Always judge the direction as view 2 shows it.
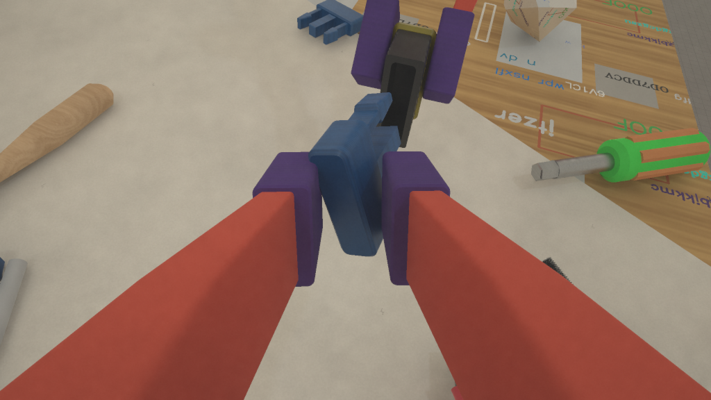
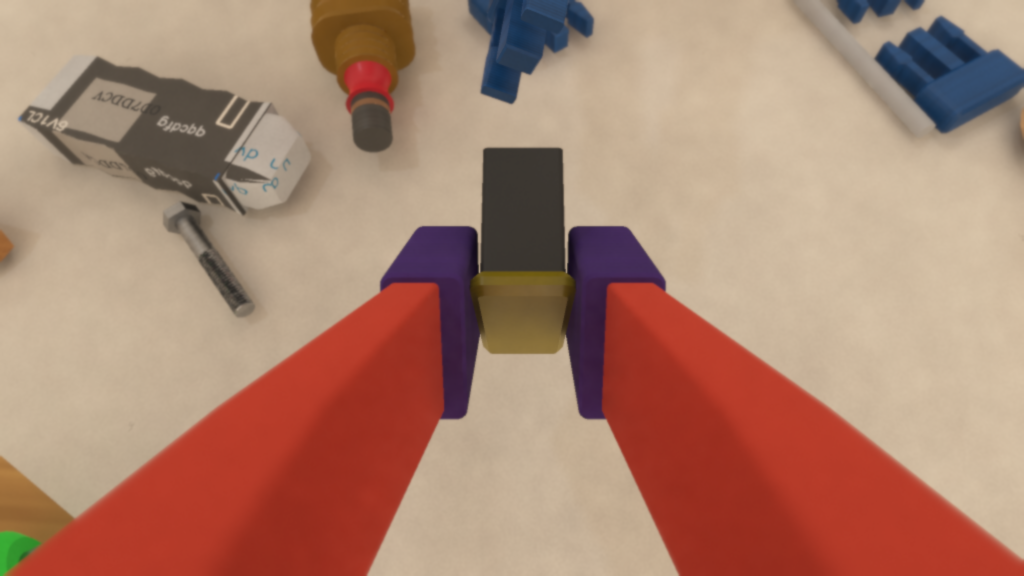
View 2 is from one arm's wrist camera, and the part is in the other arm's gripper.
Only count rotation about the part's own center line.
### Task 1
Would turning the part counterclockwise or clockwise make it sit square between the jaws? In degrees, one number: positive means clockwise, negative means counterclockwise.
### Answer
-15
